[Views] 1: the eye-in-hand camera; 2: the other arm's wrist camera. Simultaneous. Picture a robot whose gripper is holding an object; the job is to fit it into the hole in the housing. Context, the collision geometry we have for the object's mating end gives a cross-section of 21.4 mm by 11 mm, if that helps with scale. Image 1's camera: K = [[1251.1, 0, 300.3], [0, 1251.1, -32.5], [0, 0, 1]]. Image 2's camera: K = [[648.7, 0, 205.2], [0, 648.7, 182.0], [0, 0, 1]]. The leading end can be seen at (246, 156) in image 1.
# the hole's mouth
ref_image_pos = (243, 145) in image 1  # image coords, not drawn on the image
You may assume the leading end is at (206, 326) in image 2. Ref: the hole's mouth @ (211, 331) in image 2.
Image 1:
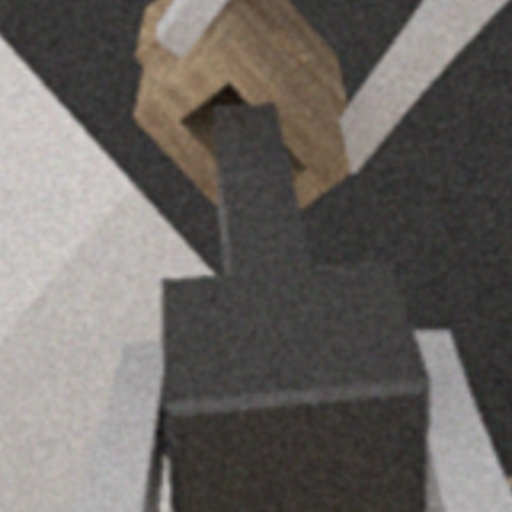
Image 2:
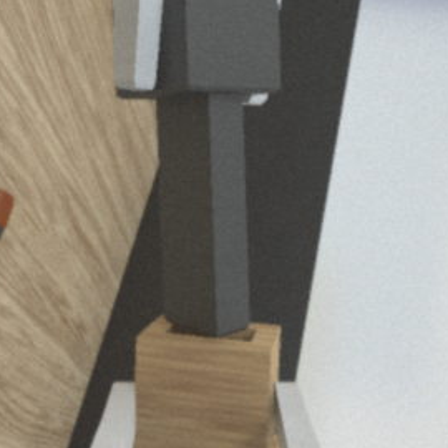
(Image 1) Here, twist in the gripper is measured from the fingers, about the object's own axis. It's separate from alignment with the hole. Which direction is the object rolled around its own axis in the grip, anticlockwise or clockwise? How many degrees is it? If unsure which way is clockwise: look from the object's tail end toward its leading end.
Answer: 0°

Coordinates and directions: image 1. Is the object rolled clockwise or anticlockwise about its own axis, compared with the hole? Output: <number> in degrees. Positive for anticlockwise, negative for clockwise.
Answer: -37

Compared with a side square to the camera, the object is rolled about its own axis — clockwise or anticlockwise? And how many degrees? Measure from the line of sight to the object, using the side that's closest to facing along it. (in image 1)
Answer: 6° clockwise

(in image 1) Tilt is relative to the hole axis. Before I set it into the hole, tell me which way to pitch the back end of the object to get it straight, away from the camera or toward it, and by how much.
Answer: Toward the camera by 3°

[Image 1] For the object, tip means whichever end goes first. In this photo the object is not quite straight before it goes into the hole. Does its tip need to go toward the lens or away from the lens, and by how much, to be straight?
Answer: Away from the lens, 3°

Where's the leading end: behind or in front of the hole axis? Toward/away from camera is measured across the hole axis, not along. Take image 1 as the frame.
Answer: behind
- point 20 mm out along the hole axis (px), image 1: (244, 195)
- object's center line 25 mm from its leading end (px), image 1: (257, 228)
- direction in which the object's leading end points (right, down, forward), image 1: [-0.11, -0.32, 0.94]
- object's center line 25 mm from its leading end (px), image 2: (202, 231)
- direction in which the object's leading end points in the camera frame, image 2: [0.04, 1.00, 0.06]
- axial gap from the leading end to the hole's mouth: 0.9 mm
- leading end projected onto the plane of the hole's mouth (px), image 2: (206, 329)
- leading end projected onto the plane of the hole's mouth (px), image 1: (246, 154)

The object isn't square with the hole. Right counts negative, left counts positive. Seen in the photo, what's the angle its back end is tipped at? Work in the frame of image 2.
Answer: 5°

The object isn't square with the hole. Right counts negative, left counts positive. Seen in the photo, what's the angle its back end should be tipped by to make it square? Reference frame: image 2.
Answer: -5°
